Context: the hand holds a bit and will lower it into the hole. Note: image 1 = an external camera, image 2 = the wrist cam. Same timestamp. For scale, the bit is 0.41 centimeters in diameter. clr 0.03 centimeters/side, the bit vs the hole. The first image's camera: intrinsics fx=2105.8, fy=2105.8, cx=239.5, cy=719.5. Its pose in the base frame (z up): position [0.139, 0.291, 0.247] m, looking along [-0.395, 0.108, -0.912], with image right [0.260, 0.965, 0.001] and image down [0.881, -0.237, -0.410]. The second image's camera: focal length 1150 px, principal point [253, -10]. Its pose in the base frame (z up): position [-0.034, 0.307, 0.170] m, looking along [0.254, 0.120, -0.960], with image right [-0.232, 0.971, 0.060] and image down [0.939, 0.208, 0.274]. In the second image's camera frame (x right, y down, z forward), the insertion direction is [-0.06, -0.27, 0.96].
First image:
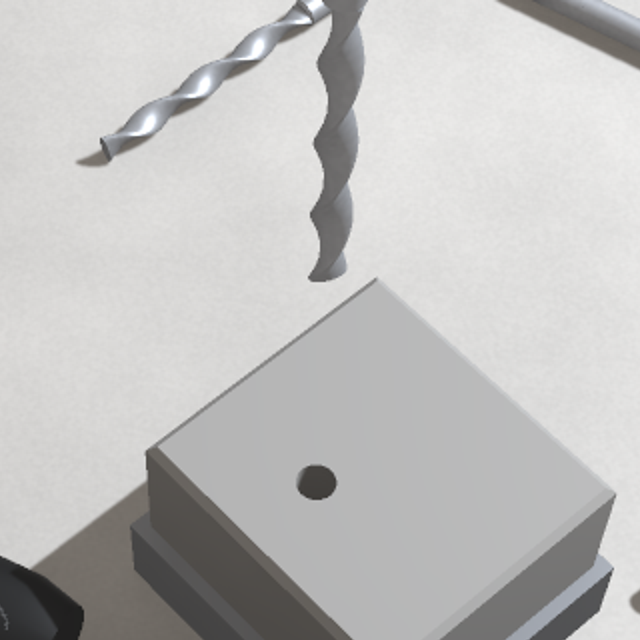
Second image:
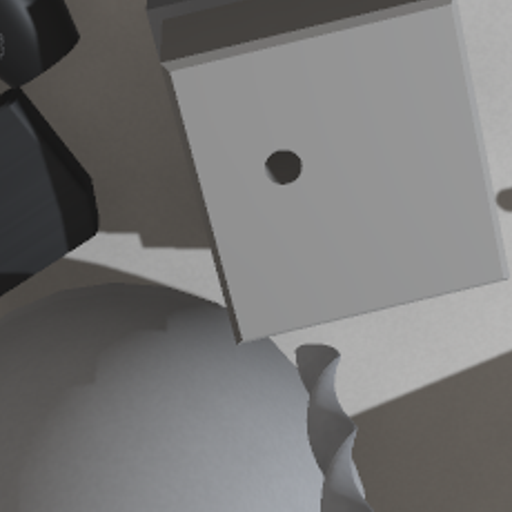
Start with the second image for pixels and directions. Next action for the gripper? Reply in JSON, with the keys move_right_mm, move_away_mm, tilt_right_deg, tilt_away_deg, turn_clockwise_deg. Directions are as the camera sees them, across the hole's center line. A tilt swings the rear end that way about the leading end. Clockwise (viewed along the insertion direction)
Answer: {"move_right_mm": 0.3, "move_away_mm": 0.0, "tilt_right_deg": 0, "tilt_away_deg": 0, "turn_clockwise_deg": 0}
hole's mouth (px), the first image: [316, 482]
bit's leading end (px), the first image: [327, 273]
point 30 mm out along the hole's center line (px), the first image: [326, 330]
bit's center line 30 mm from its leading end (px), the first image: [340, 57]
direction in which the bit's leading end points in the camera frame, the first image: [0.00, 0.41, 0.91]
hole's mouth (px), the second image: [283, 167]
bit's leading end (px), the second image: [317, 352]
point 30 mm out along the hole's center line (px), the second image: [309, 295]
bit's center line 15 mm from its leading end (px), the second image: [338, 463]
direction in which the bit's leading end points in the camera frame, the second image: [-0.06, -0.27, 0.96]
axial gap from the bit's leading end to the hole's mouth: 0.0398 m
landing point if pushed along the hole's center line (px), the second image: [281, 167]
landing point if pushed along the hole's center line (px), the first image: [314, 483]
